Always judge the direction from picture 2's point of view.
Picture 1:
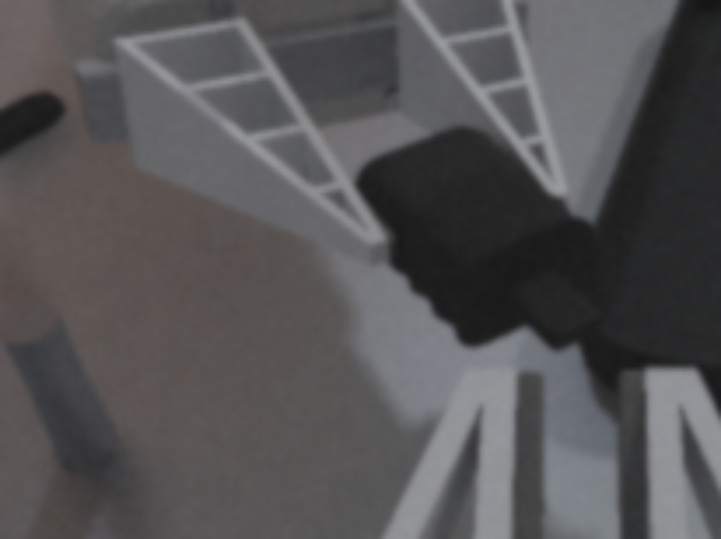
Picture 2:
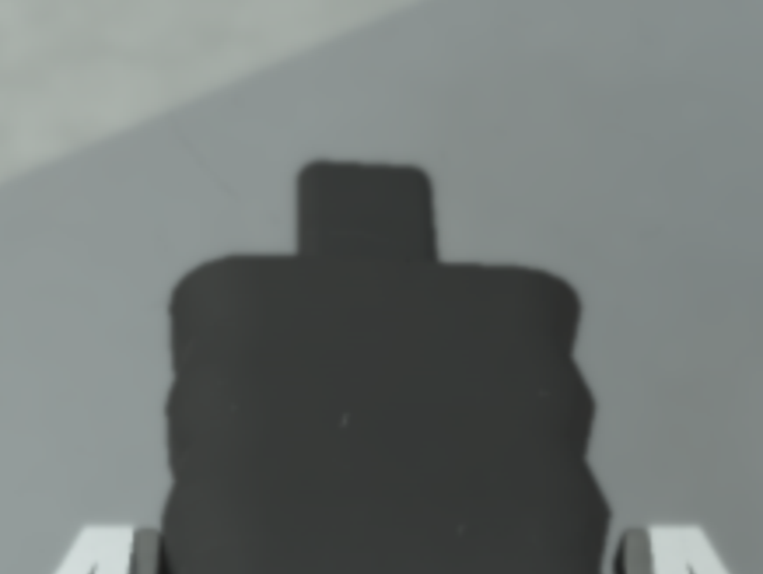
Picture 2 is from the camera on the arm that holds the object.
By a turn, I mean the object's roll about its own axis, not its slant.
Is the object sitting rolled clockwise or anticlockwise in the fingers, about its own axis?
Clockwise
